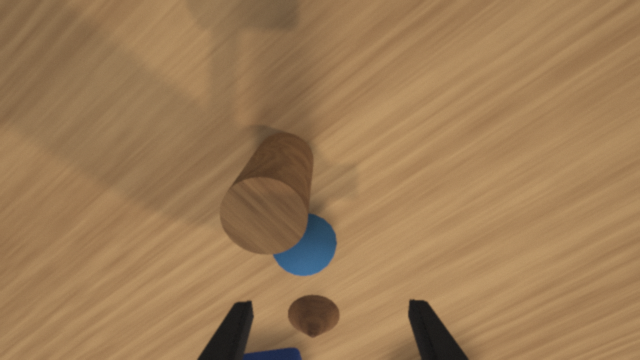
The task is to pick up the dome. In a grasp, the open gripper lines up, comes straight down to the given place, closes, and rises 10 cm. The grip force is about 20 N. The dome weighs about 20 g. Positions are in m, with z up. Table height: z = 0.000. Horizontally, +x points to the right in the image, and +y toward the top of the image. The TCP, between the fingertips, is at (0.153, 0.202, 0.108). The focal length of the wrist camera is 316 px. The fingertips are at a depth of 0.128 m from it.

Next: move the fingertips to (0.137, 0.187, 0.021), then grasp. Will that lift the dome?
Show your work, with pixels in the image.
Open fingertips: (257, 229) and (350, 227)
Their height above the table: 0.021 m
Way in: clear.
Between the pads: nothing. They close 0.006 m short of it.
Answer: No.

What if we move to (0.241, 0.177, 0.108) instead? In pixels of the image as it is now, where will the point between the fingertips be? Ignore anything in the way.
(533, 354)

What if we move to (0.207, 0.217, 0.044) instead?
(422, 205)

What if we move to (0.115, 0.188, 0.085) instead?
(252, 292)

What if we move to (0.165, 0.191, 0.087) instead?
(353, 291)

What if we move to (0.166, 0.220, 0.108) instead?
(364, 272)

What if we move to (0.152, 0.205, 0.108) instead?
(327, 299)

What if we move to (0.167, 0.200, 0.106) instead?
(363, 307)
